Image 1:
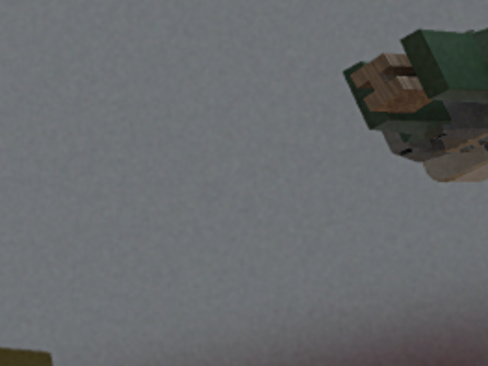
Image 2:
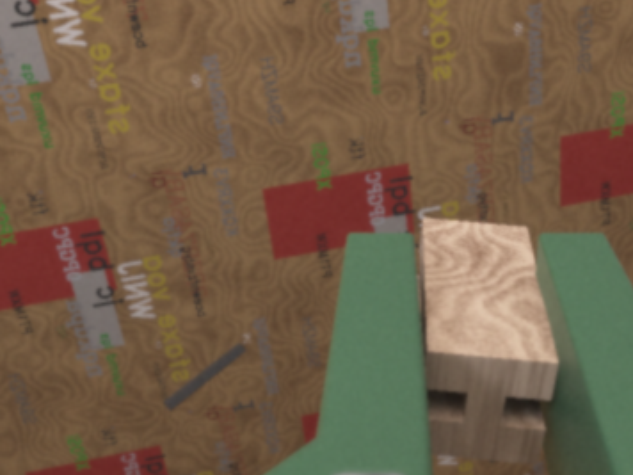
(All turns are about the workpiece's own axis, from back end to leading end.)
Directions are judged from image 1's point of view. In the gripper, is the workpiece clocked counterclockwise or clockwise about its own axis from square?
Counterclockwise
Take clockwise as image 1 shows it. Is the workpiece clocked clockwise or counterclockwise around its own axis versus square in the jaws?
Counterclockwise
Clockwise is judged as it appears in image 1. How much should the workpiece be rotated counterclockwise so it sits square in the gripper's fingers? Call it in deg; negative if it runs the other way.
-5
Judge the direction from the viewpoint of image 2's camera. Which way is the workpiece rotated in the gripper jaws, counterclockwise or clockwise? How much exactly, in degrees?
Clockwise, 5°
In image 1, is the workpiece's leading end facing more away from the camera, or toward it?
Toward
